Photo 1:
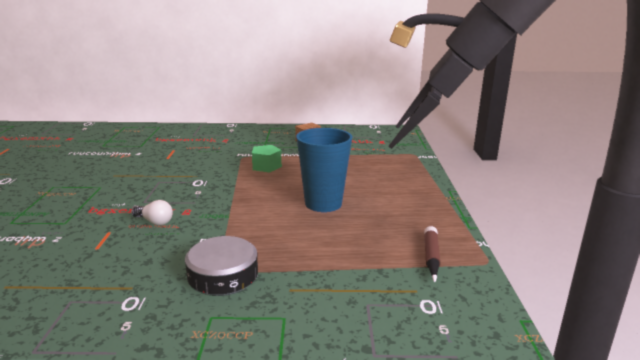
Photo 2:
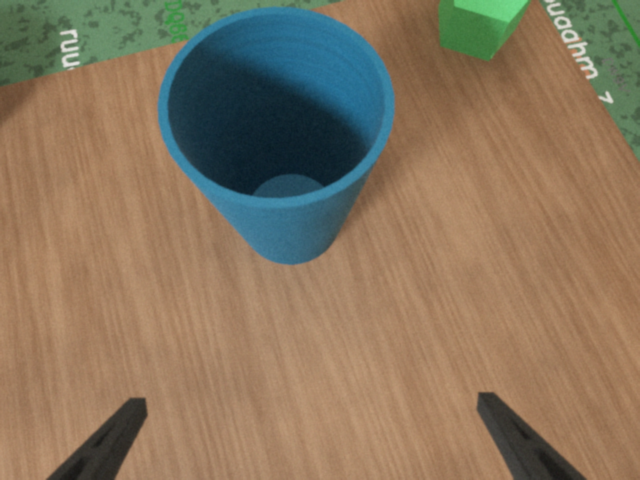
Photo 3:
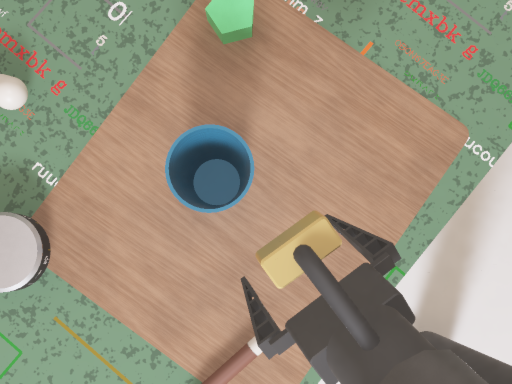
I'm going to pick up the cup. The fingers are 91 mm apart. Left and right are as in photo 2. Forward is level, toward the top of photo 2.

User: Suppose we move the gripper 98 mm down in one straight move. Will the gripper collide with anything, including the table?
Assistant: No.

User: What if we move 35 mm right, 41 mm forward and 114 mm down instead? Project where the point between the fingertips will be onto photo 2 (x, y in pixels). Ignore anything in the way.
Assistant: (377, 319)

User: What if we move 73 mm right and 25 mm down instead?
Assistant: (535, 402)

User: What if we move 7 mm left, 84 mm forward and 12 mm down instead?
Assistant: (295, 155)
